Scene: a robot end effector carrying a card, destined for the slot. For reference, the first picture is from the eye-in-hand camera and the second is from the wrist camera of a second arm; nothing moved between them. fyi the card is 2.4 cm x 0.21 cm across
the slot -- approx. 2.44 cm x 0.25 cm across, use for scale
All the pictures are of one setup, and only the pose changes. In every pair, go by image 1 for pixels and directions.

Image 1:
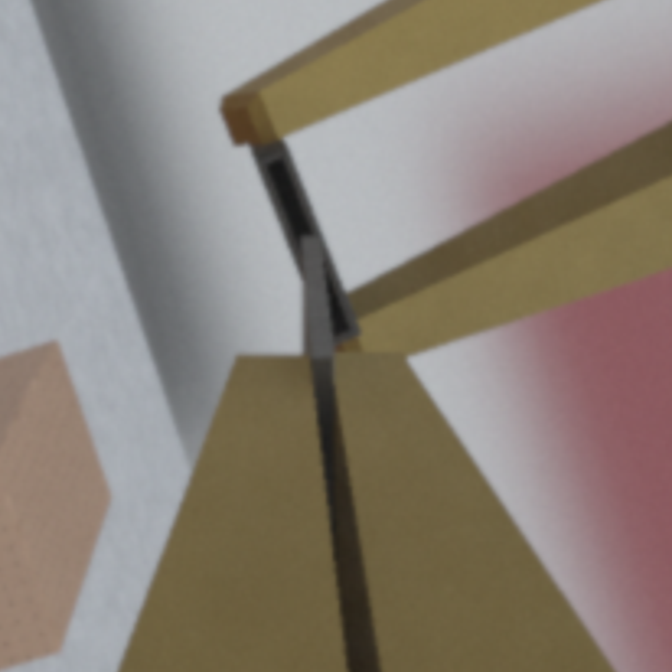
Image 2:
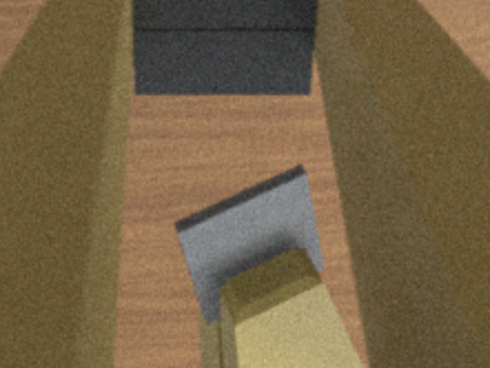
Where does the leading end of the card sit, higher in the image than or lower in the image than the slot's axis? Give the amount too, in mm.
Lower, 5.0 mm

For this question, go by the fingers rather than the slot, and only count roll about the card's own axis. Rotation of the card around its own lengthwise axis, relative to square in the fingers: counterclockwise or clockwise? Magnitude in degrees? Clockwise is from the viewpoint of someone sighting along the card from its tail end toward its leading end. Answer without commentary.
0°

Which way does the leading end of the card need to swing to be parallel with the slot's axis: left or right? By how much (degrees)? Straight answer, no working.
Left, 2°

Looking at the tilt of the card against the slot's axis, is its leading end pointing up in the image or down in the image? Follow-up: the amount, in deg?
Up, 11°

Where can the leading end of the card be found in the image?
(311, 337)

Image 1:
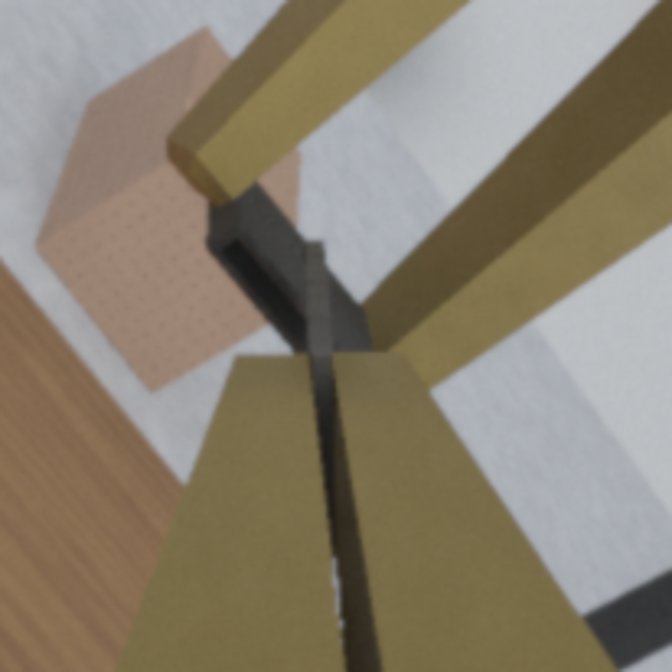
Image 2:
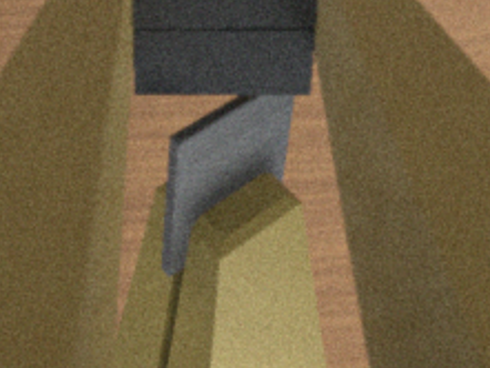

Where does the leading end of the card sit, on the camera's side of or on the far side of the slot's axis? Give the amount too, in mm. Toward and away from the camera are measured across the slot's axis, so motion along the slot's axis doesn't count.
Far side, 1.2 mm

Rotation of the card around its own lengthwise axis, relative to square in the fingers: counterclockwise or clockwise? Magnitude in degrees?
0°

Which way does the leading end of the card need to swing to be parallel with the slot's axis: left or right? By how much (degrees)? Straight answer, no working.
Left, 1°

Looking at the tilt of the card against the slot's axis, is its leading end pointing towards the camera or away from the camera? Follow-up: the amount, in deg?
Away, 2°

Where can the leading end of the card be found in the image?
(315, 341)
